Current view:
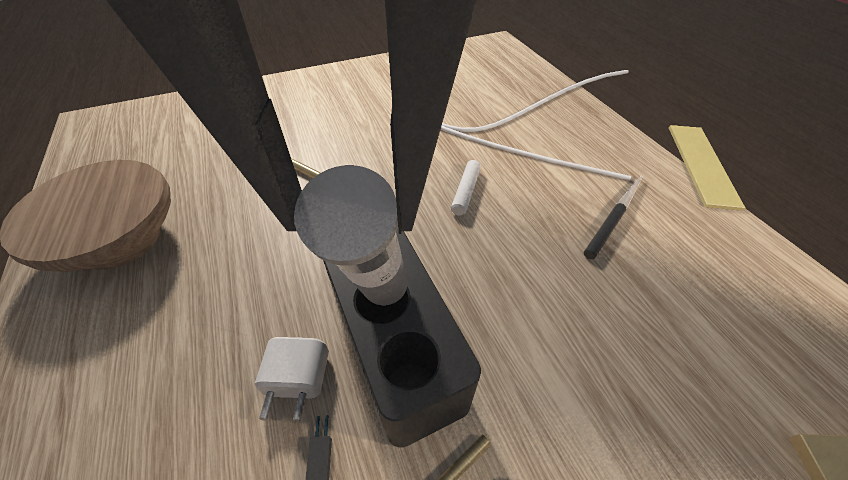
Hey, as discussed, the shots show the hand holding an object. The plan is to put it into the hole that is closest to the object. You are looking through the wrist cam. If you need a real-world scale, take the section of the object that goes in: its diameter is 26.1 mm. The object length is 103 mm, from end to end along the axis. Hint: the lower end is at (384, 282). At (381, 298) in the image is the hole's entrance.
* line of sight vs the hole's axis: 32 degrees
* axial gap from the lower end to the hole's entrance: 6 mm
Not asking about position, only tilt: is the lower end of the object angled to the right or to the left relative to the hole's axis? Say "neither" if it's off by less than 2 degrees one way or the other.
right
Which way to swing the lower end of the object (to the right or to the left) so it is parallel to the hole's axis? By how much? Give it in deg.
left, 5 degrees
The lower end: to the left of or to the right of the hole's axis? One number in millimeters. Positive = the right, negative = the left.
+3
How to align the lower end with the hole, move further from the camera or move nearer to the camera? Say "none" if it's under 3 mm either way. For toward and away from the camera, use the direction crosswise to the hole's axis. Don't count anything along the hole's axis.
nearer
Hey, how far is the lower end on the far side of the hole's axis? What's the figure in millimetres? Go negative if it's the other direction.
+6
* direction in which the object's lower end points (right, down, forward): [0.02, 0.32, 0.95]
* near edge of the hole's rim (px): (385, 321)
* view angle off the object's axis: 14 degrees
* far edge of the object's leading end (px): (380, 262)
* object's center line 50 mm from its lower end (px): (371, 258)
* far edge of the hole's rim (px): (378, 276)
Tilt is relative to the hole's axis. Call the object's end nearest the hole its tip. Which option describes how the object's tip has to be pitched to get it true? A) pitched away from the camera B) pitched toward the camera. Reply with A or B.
B
